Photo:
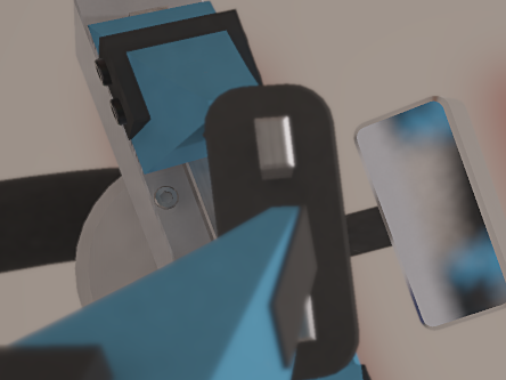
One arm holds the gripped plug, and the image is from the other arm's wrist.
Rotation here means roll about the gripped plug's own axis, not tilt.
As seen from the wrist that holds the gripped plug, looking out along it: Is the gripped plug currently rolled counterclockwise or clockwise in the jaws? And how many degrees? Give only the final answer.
13° counterclockwise

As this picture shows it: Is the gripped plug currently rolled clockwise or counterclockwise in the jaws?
Clockwise

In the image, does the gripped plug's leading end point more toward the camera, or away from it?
Toward

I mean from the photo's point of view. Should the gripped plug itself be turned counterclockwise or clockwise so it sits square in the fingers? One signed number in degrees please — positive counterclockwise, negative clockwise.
13

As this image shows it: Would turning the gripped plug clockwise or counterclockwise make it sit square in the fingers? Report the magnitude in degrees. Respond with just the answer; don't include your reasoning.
13° counterclockwise
